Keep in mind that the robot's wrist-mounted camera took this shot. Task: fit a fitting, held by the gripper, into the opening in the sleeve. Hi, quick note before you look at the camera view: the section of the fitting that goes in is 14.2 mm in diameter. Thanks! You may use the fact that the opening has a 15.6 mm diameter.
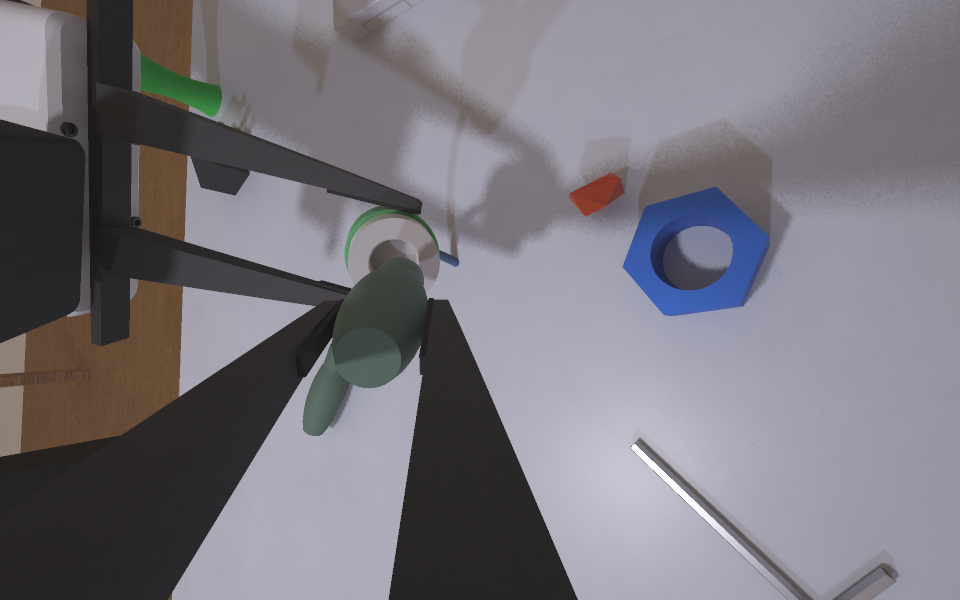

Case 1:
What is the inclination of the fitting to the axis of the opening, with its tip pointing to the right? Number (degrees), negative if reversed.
10
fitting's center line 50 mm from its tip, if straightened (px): [417, 345]
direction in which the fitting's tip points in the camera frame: [-0.06, -0.30, 0.95]
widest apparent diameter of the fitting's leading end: 45 px
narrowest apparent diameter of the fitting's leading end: 42 px
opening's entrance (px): [394, 263]
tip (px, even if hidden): [400, 279]
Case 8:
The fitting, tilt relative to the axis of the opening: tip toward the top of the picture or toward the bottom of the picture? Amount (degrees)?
down, 1 deg
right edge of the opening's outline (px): [419, 262]
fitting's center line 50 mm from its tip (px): [373, 345]
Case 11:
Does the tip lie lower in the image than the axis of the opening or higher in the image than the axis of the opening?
lower
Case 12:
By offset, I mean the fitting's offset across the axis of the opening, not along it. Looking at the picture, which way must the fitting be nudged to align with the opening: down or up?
Up
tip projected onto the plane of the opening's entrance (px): [398, 271]
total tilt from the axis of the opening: 10 deg
